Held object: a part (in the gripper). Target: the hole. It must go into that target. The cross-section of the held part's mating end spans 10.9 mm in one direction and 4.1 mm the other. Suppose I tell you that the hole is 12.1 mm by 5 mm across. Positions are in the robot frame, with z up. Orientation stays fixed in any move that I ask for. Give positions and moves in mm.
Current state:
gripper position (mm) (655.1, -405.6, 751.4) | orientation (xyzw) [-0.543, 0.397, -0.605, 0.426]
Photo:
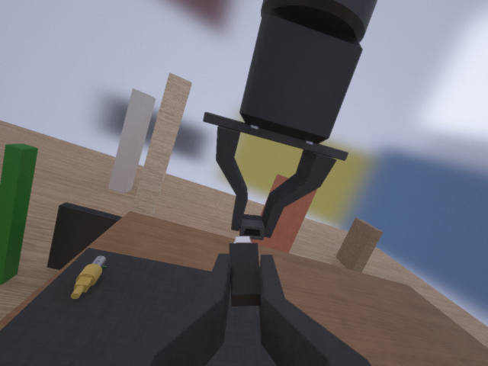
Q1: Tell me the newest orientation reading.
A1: [-0.543, 0.397, -0.605, 0.426]
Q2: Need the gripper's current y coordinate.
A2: -405.6 mm
